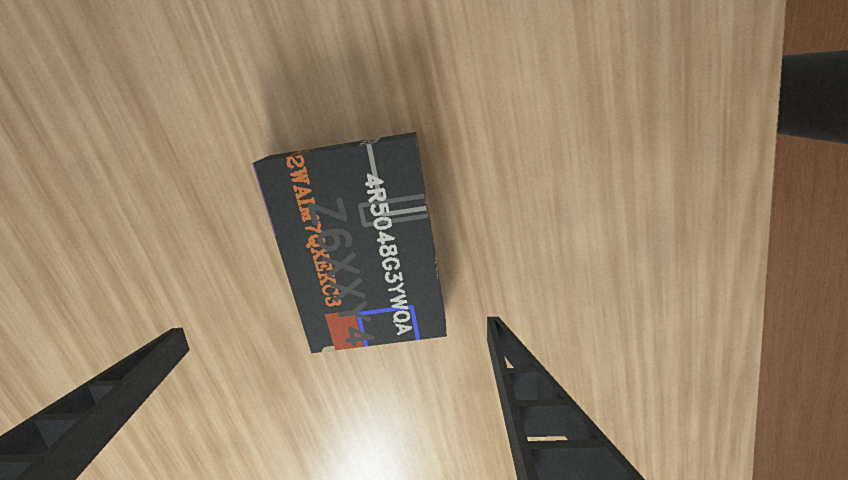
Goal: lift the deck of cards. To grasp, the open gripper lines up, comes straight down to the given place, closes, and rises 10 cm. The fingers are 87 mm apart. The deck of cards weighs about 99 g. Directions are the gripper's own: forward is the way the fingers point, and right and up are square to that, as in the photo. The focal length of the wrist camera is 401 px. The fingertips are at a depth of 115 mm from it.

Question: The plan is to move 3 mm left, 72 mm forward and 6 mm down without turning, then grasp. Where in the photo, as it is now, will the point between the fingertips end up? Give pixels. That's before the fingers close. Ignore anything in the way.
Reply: (364, 253)

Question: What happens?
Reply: It's held firmly, and lifts cleanly.

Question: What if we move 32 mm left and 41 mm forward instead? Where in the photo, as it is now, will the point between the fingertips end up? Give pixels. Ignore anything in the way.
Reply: (276, 274)

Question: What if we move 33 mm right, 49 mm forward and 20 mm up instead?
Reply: (441, 212)

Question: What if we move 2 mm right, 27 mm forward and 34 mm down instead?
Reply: (368, 368)

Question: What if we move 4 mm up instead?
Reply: (333, 322)
